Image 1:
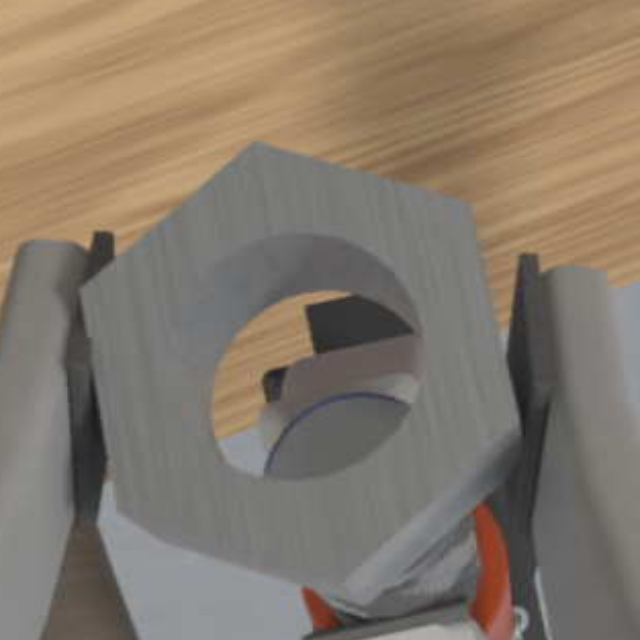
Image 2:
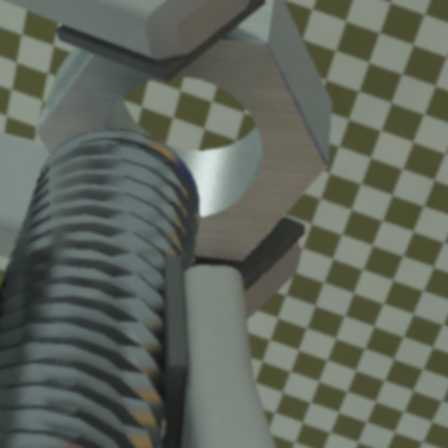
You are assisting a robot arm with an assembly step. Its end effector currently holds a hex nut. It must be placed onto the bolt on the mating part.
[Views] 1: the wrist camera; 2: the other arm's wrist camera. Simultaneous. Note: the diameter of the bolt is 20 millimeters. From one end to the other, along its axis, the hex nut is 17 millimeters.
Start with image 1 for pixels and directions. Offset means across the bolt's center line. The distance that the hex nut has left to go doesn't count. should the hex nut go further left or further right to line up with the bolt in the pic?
further right

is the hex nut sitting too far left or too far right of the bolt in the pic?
too far left

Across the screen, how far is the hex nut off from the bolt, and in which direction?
2 mm to the left

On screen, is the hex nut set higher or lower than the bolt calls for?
higher
